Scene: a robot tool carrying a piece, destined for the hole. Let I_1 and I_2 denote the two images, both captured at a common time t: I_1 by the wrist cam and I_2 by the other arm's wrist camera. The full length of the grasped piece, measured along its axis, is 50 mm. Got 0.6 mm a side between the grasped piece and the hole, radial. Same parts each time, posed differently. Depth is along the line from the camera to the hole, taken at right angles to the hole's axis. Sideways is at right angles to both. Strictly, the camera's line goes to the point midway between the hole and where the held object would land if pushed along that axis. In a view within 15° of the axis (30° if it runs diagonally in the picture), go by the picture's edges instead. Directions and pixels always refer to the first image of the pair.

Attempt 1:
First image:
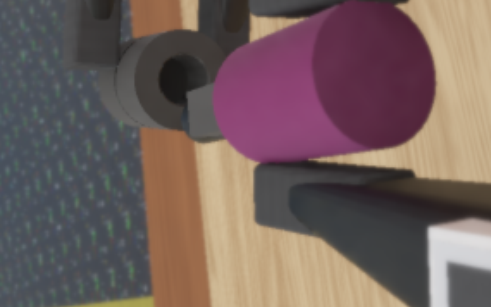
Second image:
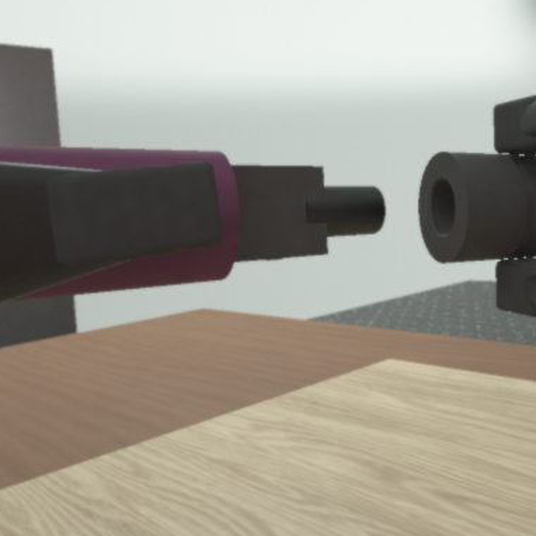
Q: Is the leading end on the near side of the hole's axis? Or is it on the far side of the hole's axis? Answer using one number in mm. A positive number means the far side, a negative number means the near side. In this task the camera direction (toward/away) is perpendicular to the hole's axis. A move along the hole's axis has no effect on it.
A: 0

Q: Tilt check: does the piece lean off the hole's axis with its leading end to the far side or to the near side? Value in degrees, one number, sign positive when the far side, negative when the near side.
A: -1

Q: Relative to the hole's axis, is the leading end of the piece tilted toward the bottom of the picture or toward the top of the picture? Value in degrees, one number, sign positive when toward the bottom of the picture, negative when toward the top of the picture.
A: 8

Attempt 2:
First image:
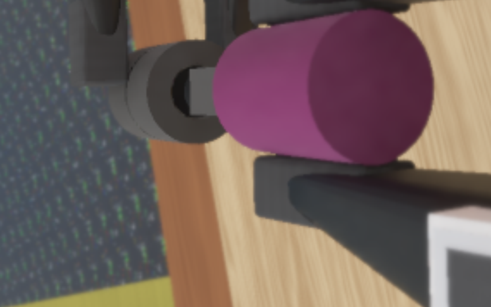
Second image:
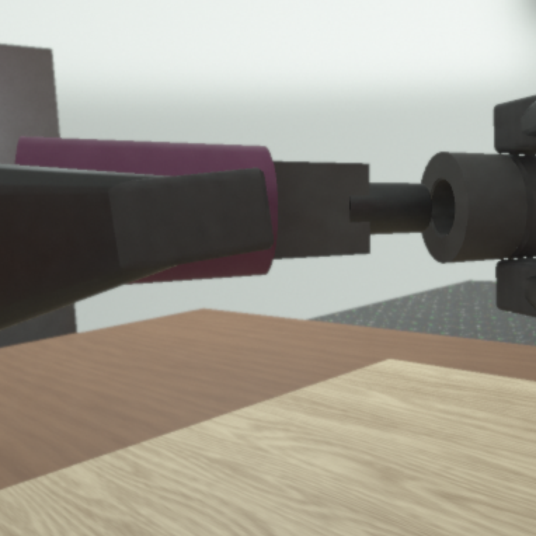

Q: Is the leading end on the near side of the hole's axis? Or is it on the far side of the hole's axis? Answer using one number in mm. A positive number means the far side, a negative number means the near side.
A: 0

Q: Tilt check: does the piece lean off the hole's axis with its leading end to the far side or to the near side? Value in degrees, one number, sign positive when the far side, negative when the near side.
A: 0

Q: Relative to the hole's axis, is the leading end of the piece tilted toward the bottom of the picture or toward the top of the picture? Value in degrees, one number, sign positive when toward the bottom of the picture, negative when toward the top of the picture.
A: 0

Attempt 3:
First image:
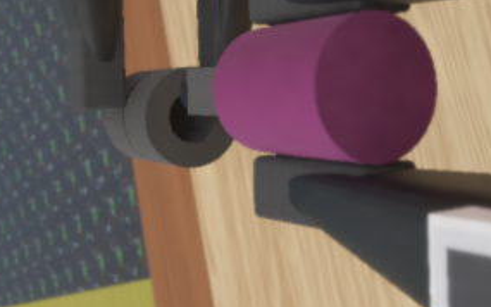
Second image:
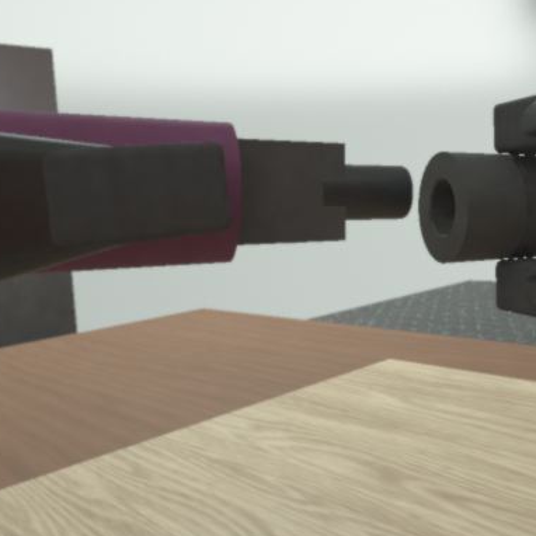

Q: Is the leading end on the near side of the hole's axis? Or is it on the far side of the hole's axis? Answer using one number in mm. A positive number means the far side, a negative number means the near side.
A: -3

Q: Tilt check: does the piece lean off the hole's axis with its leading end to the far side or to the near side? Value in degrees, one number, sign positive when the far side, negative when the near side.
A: 0

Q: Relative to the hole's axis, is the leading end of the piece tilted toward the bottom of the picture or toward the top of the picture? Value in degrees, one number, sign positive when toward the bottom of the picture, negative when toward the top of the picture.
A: 0

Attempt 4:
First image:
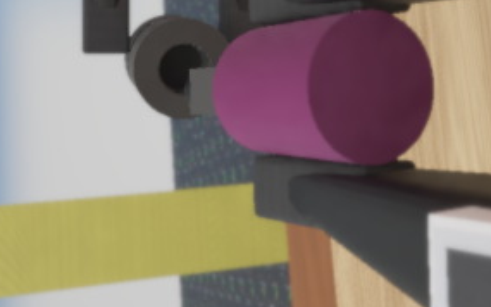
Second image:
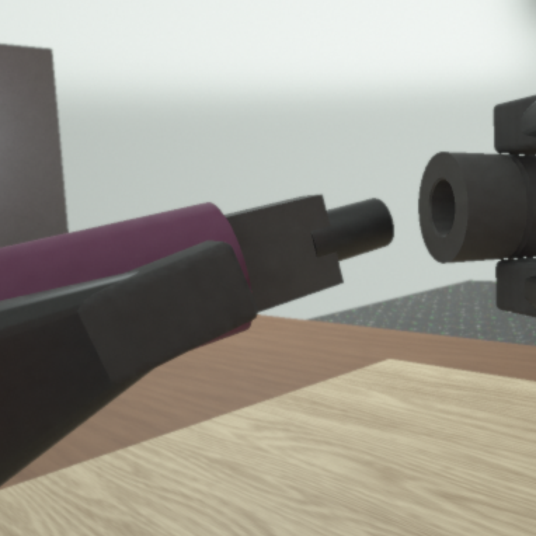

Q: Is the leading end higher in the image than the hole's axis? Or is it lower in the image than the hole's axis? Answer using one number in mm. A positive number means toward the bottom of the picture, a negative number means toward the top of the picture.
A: 3

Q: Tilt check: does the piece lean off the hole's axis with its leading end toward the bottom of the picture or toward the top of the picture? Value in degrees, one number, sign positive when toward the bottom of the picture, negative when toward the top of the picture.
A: 7

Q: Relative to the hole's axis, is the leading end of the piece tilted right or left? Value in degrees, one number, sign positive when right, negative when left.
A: -13

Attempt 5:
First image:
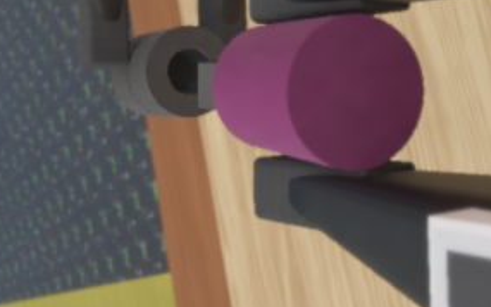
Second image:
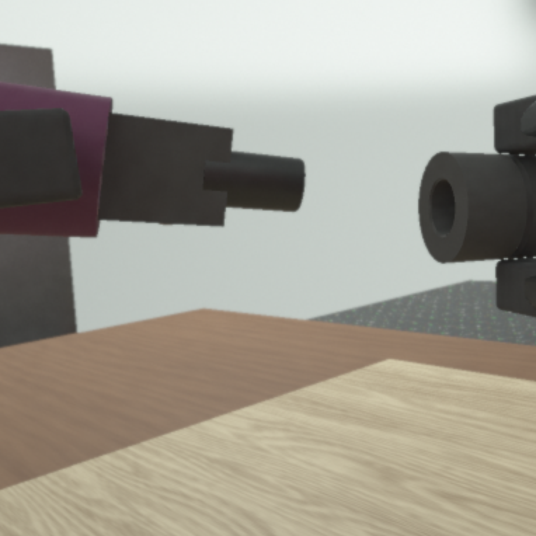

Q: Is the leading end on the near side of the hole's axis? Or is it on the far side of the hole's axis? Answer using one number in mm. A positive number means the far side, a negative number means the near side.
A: -4

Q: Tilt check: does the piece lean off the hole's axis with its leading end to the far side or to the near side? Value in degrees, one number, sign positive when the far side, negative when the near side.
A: 5

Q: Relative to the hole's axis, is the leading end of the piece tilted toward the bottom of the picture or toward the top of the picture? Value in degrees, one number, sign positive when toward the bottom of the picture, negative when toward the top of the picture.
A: -2

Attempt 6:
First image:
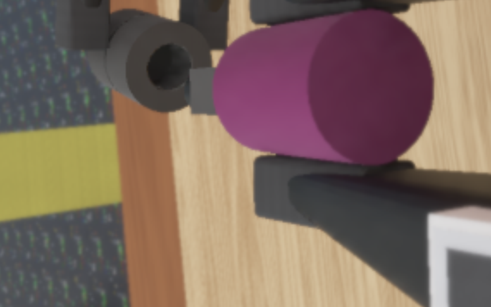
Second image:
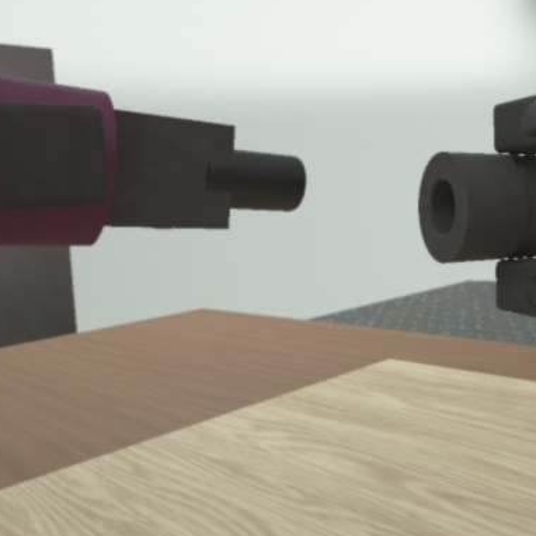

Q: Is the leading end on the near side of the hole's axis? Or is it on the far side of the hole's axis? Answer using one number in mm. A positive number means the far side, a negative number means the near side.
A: -3

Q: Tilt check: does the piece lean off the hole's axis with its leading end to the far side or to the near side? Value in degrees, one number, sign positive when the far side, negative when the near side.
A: 8

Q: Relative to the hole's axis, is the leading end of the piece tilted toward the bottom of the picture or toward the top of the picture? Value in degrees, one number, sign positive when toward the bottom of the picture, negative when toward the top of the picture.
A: 10
